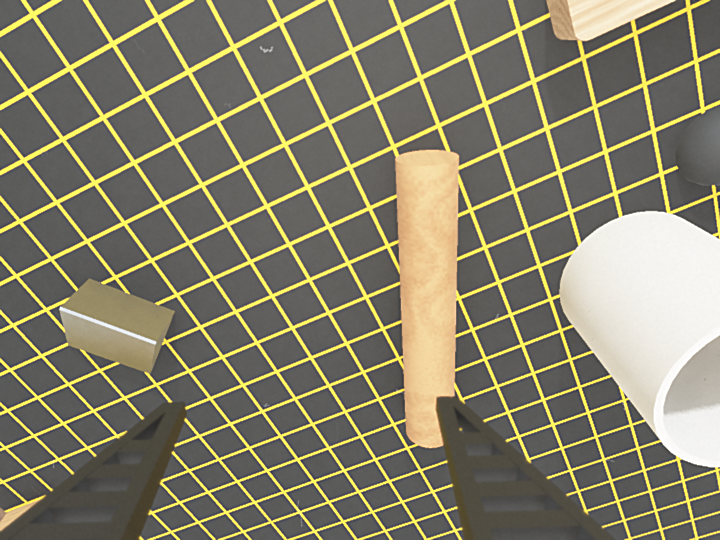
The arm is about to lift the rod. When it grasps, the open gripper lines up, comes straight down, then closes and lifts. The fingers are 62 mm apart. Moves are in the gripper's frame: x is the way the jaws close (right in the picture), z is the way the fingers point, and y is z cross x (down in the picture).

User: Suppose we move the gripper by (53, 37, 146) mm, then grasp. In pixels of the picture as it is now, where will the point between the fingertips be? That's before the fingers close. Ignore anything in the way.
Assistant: (427, 271)

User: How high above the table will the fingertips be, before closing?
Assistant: 11 mm

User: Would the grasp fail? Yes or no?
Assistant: No

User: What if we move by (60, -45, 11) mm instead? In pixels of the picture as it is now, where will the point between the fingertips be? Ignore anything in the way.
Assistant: (566, 216)
